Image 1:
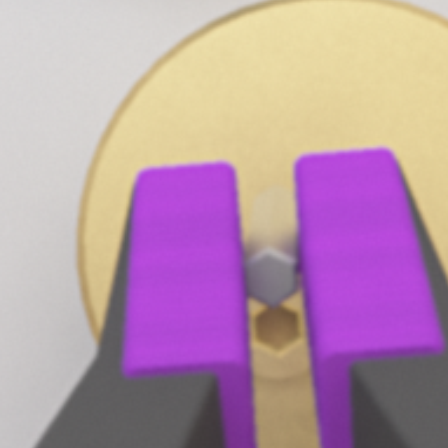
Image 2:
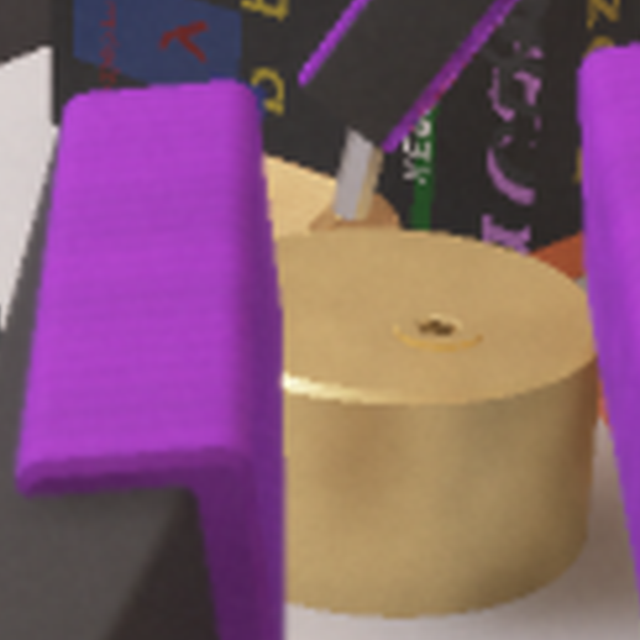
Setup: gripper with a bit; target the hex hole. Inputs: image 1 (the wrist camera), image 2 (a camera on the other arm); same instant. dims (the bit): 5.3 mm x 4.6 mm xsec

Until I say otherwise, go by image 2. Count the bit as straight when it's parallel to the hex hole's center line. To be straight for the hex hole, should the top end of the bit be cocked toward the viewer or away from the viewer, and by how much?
Away from the viewer, 6°
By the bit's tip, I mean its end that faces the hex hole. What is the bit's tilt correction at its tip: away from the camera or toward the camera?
The tip needs 6° toward the camera.
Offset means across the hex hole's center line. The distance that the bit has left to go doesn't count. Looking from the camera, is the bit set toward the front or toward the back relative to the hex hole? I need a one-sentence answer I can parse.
It is set toward the back.
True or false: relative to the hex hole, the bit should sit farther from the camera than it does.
False
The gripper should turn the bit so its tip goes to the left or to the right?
So the tip goes to the right.
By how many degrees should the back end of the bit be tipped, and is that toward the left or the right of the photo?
10°, toward the left.
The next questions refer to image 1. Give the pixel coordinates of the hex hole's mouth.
[277, 327]
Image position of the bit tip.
[277, 207]
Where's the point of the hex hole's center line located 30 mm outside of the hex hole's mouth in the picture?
[280, 350]
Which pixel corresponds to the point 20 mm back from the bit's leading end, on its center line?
[273, 247]
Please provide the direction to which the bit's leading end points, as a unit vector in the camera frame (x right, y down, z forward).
[0.09, -0.24, 0.97]
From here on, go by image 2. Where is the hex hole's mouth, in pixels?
[438, 325]
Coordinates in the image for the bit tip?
[348, 213]
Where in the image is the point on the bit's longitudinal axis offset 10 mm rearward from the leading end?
[365, 149]
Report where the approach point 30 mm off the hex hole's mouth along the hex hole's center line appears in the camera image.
[451, 118]
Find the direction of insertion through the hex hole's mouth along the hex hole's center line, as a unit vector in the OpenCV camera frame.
[-0.03, 0.92, 0.39]
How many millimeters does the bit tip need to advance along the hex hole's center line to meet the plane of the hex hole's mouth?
14.0 mm
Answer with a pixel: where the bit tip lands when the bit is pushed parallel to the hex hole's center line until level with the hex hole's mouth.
[344, 307]
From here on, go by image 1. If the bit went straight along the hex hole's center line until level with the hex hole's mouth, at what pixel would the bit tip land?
[275, 209]
